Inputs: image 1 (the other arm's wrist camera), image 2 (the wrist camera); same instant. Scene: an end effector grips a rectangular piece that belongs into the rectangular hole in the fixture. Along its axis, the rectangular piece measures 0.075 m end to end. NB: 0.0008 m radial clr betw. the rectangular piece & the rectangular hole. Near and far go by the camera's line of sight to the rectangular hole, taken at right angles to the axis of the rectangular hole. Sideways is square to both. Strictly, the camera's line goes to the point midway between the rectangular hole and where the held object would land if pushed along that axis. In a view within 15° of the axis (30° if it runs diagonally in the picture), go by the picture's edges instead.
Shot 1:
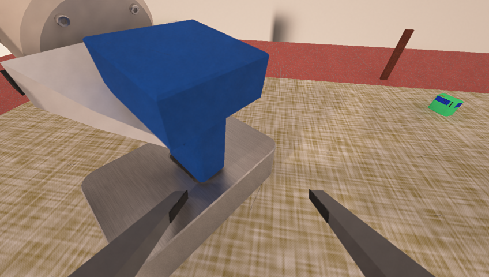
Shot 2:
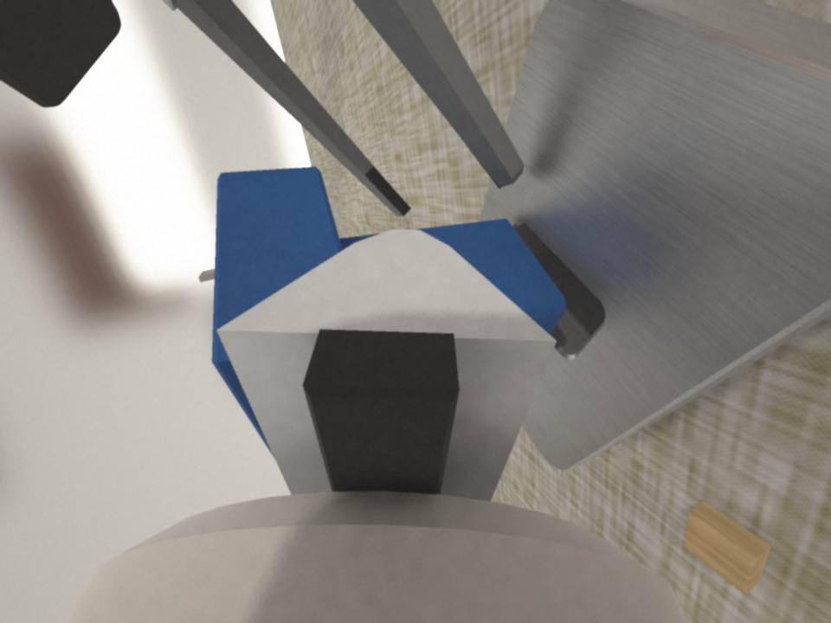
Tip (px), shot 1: [196, 157]
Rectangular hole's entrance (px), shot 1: [195, 159]
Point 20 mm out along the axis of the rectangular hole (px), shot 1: [190, 138]
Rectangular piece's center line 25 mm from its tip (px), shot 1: [193, 132]
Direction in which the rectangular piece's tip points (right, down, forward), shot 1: [-0.10, 0.68, 0.73]
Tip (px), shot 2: [520, 281]
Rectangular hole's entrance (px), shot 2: [542, 289]
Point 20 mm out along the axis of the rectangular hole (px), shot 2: [485, 308]
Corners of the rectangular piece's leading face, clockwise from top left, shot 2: [503, 213], [569, 304], [538, 352], [485, 265]
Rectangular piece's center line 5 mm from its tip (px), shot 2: [505, 284]
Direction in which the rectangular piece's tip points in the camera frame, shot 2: [0.95, -0.17, 0.26]
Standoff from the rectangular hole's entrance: 5.3 mm
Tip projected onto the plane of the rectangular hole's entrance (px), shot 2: [534, 276]
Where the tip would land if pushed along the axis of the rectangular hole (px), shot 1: [198, 162]
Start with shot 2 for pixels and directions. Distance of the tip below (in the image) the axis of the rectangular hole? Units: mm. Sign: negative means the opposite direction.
-4.2
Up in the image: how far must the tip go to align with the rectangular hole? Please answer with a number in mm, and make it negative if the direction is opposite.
-4.2
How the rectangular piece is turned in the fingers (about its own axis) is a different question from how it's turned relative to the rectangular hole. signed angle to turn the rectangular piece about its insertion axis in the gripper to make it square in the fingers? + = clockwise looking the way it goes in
-11°
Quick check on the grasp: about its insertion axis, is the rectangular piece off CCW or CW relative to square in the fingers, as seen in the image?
CW
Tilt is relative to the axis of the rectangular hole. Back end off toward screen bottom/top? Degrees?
Toward screen top, 7°
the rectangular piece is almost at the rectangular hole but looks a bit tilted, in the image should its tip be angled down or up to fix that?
its tip should be angled up.
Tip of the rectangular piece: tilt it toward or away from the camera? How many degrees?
Away, 3°
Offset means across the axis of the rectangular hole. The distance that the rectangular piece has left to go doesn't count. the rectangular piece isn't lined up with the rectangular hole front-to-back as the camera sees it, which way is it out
back, away from the camera
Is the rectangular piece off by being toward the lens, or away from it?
Away from the lens, 1.6 mm.
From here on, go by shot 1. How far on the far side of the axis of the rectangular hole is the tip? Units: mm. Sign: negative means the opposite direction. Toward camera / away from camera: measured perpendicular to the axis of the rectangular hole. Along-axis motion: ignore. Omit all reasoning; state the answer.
-4.4
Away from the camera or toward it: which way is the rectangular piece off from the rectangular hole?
toward
